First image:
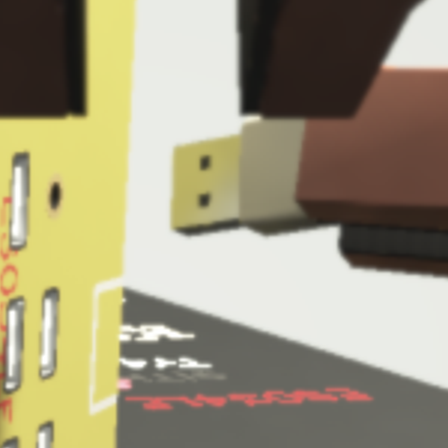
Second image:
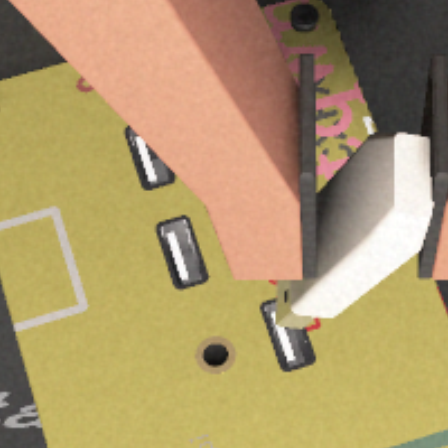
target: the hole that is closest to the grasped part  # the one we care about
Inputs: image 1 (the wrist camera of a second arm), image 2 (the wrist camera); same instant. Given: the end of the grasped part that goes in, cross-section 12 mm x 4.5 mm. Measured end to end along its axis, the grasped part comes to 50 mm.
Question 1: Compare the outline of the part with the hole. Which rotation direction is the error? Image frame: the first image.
Clockwise

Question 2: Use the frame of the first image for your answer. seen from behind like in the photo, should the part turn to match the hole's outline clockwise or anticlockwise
anticlockwise

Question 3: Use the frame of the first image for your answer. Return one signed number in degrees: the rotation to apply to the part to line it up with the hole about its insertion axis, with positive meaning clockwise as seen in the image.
-18

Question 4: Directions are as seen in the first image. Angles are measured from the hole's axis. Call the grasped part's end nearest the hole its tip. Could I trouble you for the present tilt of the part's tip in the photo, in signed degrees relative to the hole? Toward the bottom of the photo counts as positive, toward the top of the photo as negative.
+12°

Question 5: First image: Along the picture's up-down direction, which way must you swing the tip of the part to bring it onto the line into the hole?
Upward

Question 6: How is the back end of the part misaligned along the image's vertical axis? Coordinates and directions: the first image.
Tilted up

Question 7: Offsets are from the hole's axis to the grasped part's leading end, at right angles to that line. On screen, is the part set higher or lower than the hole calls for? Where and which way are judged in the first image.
higher

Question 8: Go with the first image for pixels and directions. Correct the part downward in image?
Yes

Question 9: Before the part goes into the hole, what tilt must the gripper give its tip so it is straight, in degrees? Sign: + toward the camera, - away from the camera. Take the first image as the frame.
+17°
